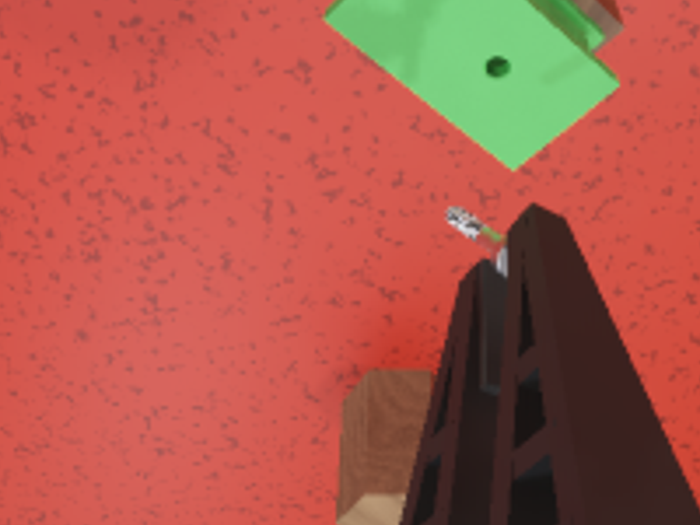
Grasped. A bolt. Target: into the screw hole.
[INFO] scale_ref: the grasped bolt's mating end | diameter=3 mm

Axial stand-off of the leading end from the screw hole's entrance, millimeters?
32.6 mm

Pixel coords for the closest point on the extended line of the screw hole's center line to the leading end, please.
(512, 182)

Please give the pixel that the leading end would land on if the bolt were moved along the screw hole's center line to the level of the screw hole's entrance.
(448, 97)

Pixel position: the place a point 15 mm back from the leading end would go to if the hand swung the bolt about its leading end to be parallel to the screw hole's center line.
(457, 282)

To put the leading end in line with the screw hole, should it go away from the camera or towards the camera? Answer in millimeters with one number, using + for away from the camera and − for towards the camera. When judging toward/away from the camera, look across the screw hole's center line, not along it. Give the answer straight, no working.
-5.3

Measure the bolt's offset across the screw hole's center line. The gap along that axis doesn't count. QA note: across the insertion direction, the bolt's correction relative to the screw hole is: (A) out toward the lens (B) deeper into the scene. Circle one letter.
A

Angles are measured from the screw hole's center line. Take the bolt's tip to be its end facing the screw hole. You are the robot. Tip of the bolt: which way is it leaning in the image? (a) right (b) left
b

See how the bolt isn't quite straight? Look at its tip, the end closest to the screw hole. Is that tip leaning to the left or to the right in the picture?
Left

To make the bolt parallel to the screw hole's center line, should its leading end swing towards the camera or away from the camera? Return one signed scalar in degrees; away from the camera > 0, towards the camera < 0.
-25

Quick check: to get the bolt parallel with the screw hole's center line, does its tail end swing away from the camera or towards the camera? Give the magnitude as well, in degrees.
25° away
